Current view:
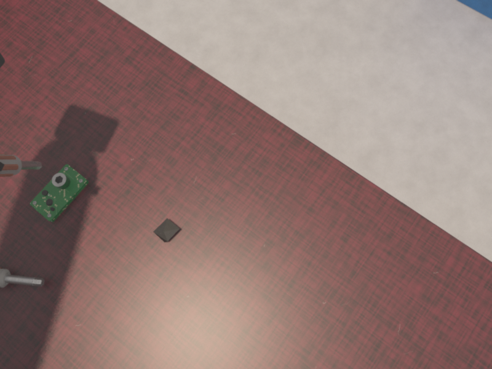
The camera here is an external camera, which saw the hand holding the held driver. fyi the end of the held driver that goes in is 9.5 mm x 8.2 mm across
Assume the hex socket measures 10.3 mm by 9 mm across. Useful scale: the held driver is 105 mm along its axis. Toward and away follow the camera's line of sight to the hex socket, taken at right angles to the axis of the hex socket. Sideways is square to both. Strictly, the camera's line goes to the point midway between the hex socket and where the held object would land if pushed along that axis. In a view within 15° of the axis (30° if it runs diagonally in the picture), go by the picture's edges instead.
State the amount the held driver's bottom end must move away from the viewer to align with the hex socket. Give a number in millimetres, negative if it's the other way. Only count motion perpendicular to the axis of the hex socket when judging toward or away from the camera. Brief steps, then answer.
Tip at (38, 165), hex socket at (58, 179)
Gap along the axis ≈ 34.4 mm
Pushed straight in, it lands at (52, 174)
Its miss has a component of 8.4 px away from the viewer
Scale that way ≈ 0.75 px/mm
Offset = 8.4 / 0.75 = 11.2 mm
Answer: -11.2
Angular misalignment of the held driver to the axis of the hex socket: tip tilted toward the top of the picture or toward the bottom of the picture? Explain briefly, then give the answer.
Tip at (38, 165)
50 mm back along its center line: (10, 165)
If it were straight, that would be at (15, 149)
The difference has a component of 16.1 px toward the bottom of the picture
At about 1.0 px/mm, that's 16.1 / 1.0 = 16.1 mm
Its rear end leans asin(16.1 / 50) = 19° that way, so its tip points toward the top of the picture
Answer: Up
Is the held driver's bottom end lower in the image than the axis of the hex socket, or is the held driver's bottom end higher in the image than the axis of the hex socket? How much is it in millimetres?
0.9 mm higher
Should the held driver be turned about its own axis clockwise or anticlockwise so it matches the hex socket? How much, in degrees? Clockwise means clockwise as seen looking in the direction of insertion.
Unclear from this view: probably between 36 degrees clockwise and 3 degrees clockwise. A closer look or another angle would help.
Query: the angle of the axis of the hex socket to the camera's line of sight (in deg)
30
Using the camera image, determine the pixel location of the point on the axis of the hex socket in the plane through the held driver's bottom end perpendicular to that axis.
(45, 170)
